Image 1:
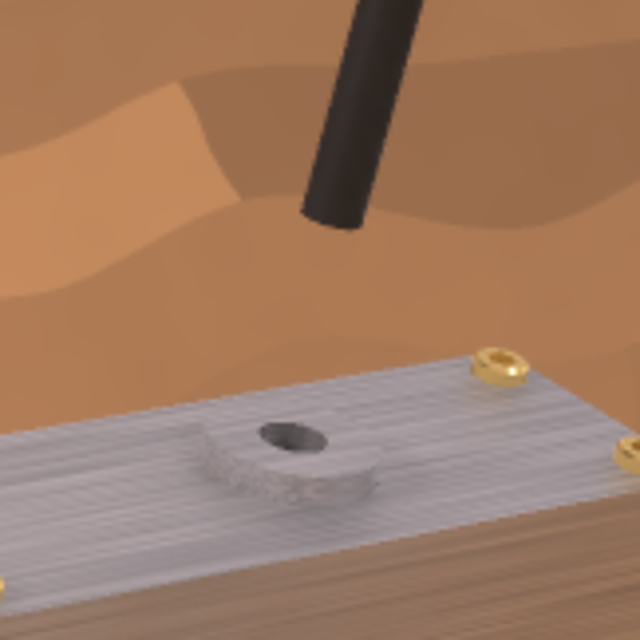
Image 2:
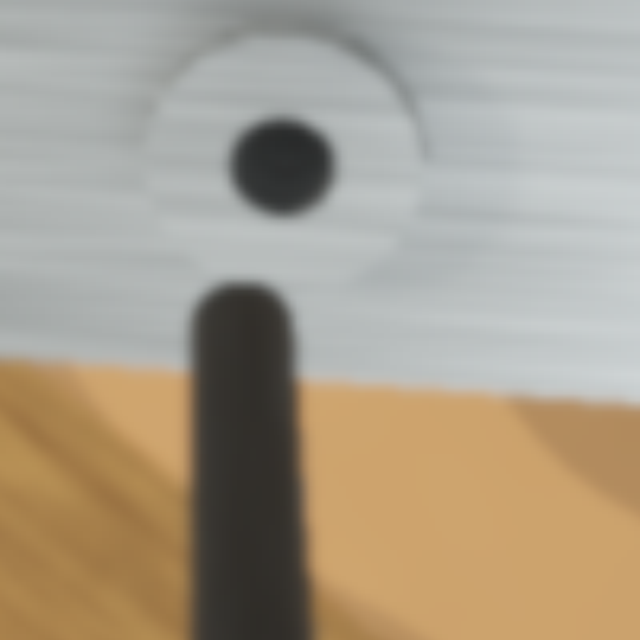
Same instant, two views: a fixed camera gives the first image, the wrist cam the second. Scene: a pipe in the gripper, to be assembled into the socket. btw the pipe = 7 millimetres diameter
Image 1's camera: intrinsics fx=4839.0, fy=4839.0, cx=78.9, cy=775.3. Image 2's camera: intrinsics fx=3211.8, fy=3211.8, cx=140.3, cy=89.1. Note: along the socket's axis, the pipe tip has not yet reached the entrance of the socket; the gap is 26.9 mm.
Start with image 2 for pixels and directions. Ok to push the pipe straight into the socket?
No. Swing the pipe's back end 5° left, pivoting on its tip. Move the pipe 0.9 mm right. Then slide it straight in.
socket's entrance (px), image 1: x=293, y=437
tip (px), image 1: x=331, y=217
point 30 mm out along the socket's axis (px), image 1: x=343, y=190
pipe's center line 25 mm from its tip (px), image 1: x=390, y=2
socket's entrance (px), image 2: x=282, y=167
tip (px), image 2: x=242, y=328
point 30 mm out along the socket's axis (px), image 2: x=252, y=352
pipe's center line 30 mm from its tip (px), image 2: x=249, y=565
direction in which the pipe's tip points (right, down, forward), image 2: [0.02, -0.38, 0.93]
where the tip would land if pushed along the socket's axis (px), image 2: x=270, y=165
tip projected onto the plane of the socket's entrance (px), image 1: x=286, y=438
